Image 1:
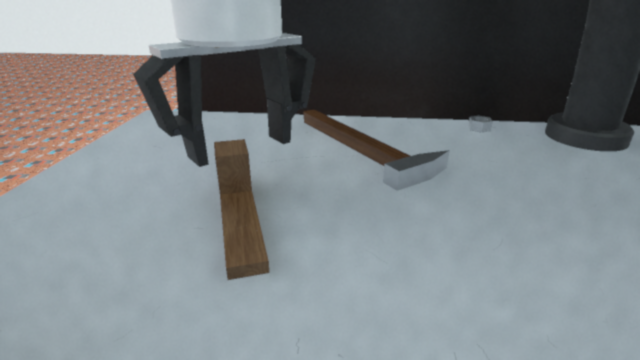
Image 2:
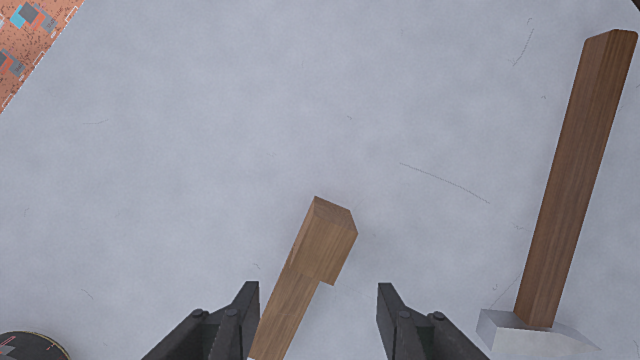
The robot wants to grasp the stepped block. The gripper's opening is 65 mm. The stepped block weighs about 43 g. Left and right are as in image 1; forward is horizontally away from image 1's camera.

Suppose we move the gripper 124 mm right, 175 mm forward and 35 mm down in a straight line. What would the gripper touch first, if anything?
The stepped block
